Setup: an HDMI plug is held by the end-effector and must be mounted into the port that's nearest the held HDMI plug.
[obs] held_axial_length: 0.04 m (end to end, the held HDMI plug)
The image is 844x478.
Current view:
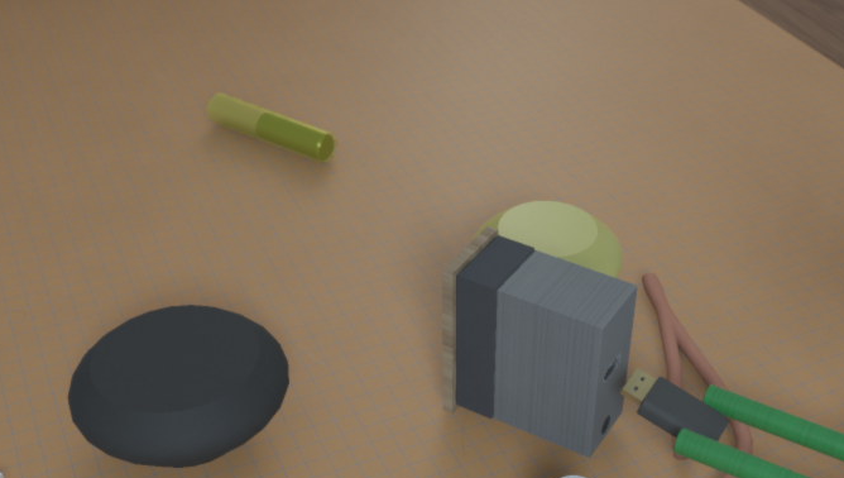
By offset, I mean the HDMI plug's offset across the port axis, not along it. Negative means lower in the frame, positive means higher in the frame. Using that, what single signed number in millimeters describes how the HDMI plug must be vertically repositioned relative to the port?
+2.6 mm
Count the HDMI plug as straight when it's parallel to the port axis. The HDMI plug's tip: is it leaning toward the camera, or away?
toward
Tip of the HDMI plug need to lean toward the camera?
No
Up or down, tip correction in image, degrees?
Down 11°
